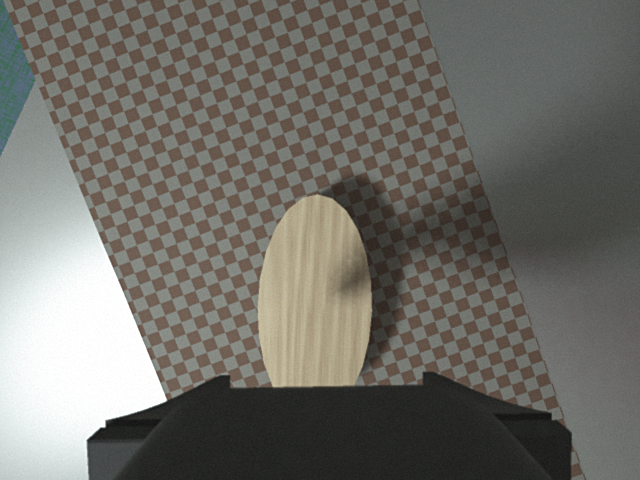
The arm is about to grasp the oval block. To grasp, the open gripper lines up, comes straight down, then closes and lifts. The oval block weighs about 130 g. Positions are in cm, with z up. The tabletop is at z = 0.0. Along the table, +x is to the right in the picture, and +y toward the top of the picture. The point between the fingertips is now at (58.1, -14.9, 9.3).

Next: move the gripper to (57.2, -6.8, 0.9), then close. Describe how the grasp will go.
A finger catches its edge, and pushes it aside.

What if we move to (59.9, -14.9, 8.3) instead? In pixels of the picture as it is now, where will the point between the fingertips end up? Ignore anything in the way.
(368, 371)

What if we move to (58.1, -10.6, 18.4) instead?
(336, 406)

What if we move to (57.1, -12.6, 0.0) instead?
(309, 281)

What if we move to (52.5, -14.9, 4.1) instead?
(221, 336)

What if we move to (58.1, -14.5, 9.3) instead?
(326, 372)

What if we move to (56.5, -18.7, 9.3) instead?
(283, 479)

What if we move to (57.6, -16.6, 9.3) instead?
(313, 426)

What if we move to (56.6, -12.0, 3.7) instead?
(298, 282)
